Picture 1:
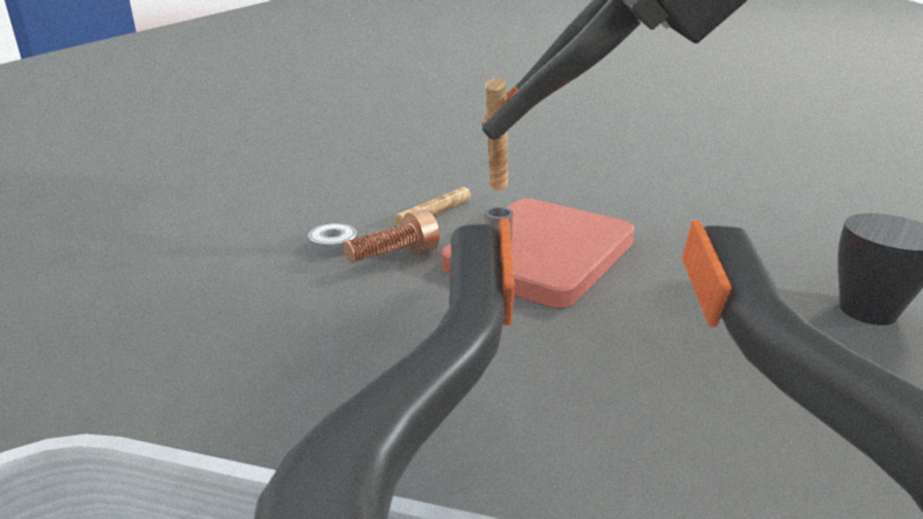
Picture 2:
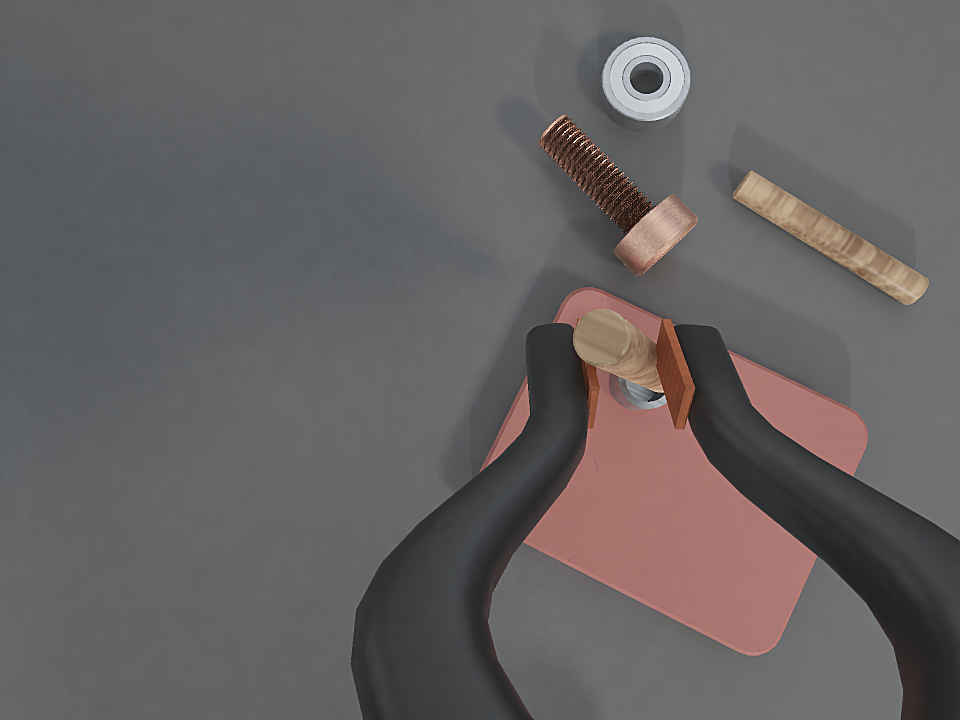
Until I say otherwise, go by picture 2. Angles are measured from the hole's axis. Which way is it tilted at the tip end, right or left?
right

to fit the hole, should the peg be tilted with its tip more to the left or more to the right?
left
